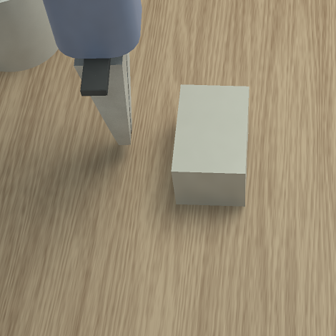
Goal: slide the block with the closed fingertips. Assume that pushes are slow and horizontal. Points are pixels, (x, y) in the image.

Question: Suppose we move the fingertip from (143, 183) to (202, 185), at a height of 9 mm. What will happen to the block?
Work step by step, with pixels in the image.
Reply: In the image, it goes mostly right.
The center of mass is at (212, 145). Projected to the push's height, it's at (213, 155).
The push's line passes below the center of mass.
Pushing right, below the center of mass, turns it counterclockwise.
Answer: It slides, and turns counterclockwise by about 25° (seen from above).
